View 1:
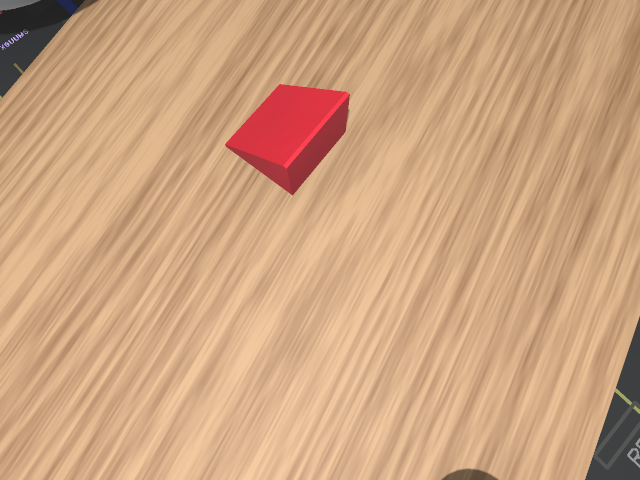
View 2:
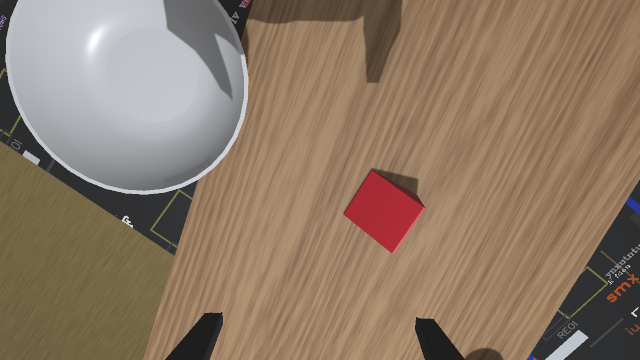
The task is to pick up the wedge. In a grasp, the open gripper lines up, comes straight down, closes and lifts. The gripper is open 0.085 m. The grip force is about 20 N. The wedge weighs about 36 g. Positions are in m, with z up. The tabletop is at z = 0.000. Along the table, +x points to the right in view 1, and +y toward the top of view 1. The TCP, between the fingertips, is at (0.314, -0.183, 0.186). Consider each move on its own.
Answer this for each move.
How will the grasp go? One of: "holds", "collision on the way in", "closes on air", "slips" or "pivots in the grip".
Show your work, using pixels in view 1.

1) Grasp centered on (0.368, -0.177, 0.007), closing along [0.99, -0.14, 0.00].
Open fingertips: (220, 80) and (374, 98)
Their height above the table: 0.007 m
Way in: clear.
The fingers overlap it by 0.006 m from their tips.
They meet a corner or a slope.
That's too steep for friction to hold.
Answer: slips

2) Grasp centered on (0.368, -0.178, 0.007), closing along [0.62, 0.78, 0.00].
Open fingertips: (245, 148) and (345, 41)
Their height above the table: 0.007 m
Way in: a finger hits the wedge at (247, 146).
Answer: collision on the way in
